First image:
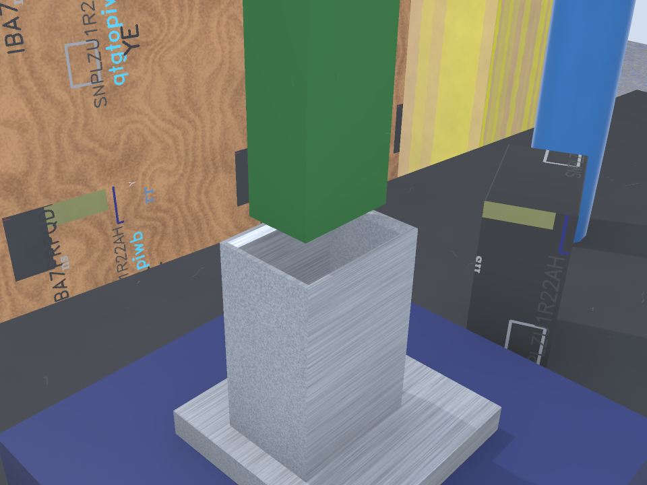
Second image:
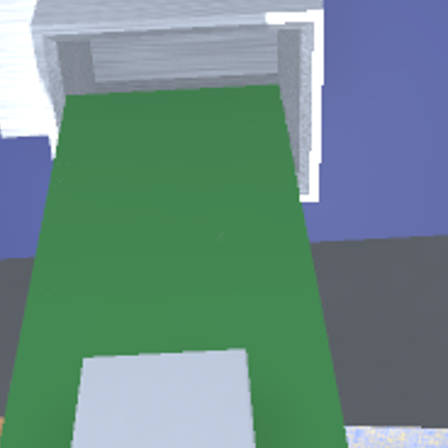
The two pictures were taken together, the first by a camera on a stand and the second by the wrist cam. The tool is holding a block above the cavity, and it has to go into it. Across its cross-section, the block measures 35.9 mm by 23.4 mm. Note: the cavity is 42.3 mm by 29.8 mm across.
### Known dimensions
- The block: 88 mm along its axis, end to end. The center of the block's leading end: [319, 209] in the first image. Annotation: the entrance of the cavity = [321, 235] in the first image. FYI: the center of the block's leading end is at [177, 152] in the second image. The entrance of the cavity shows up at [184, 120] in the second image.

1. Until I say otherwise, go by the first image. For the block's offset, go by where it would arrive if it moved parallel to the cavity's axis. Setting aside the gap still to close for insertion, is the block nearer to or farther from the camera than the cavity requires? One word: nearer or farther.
farther
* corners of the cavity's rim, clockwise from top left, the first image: [237, 242], [331, 198], [401, 228], [308, 279]
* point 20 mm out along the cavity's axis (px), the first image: [322, 175]
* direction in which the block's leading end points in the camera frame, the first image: [-0.02, 0.87, 0.49]
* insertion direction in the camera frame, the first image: [-0.02, 0.87, 0.49]
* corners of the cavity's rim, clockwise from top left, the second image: [54, 46], [302, 33], [299, 186], [79, 198]
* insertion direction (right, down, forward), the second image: [-0.04, -0.66, 0.75]
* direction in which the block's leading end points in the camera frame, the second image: [-0.04, -0.66, 0.75]
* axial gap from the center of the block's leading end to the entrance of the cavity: 7.4 mm
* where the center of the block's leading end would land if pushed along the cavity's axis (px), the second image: [177, 132]
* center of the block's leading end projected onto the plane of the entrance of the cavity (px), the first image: [318, 231]
